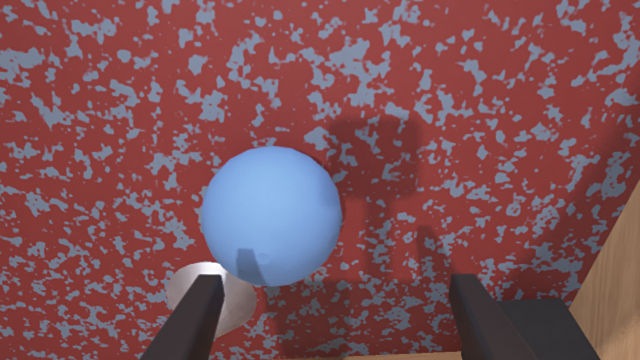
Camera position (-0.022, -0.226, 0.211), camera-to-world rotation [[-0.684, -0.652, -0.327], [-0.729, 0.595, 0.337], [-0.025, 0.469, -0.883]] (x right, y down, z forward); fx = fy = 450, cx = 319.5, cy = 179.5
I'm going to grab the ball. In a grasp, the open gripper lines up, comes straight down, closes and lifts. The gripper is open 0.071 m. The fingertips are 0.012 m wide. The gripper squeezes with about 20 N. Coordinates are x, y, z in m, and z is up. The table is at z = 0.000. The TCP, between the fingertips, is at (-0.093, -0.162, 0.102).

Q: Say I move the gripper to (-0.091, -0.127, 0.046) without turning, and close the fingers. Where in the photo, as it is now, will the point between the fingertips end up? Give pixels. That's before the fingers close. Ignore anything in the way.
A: (274, 238)

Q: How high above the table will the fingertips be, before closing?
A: 0.046 m

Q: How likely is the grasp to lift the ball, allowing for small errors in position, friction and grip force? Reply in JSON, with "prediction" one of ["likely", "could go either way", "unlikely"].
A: {"prediction": "could go either way"}
